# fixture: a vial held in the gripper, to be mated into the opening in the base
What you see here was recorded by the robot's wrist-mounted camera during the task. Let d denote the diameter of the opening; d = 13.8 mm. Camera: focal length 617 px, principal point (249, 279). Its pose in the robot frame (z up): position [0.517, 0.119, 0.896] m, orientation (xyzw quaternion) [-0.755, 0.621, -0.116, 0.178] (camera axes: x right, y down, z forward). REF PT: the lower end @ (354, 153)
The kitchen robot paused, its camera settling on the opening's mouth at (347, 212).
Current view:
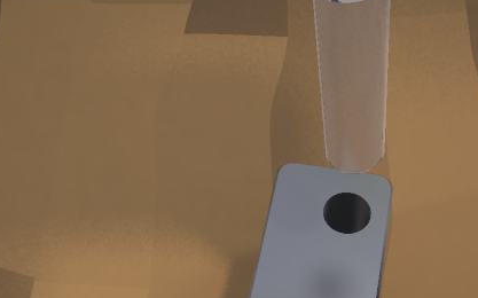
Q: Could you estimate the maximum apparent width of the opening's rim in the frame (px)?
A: 48 px
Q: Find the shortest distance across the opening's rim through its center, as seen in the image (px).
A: 41 px
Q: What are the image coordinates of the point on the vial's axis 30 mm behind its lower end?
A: (352, 45)
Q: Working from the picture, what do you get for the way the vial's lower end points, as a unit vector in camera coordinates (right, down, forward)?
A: [0.16, 0.49, 0.85]
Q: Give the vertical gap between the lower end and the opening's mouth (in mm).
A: 38.6 mm
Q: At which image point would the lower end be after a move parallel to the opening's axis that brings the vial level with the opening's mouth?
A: (340, 234)
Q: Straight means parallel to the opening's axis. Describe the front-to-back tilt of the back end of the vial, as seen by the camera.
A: Leaning away from the camera
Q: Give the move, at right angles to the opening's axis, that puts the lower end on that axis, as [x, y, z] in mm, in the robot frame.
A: [7.5, -0.9, 0.0]
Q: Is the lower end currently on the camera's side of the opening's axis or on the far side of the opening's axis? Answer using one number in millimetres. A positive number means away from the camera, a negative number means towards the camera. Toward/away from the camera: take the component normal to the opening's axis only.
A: -7.5
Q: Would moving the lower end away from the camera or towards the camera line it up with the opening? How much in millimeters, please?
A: Away, 7.5 mm
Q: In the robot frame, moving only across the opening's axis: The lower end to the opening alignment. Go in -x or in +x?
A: +x
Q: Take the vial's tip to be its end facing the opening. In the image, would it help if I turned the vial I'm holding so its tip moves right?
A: No
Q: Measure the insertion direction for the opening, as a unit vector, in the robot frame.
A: [0.00, 0.00, -1.00]
